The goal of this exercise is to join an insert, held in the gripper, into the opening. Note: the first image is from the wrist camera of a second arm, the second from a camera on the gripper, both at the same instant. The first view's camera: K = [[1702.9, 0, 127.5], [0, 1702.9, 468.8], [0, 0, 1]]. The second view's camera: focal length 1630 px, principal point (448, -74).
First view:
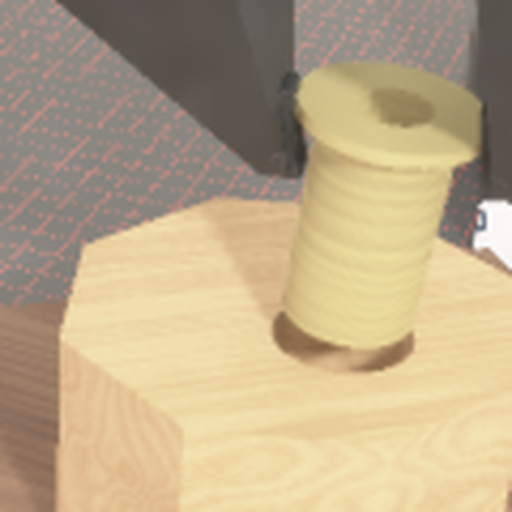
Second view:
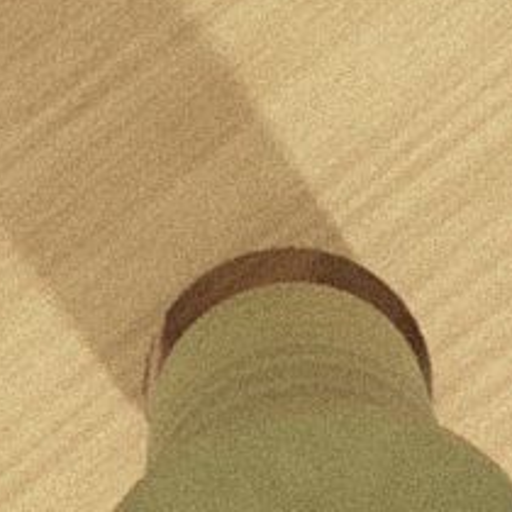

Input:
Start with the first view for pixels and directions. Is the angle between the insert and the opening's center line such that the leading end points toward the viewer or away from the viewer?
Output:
away

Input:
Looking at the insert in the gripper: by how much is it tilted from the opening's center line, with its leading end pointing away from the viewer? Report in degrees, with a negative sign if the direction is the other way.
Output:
+3

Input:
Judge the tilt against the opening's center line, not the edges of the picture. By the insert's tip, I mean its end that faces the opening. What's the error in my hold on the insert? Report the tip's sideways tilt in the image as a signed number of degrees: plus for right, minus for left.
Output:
-5°

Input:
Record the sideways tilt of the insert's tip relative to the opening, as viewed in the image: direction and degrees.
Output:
Left, 5°
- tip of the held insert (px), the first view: (347, 308)
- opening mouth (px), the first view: (342, 334)
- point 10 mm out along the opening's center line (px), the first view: (350, 277)
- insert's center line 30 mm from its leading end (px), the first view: (388, 130)
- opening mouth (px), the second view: (288, 389)
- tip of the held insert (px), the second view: (290, 417)
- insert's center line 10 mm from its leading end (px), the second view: (297, 475)
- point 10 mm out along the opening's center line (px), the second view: (282, 439)
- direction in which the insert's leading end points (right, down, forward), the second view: [-0.15, -0.09, 0.99]
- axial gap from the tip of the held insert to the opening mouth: 4.9 mm
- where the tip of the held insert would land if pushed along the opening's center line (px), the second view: (292, 393)
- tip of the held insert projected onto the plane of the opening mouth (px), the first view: (344, 336)
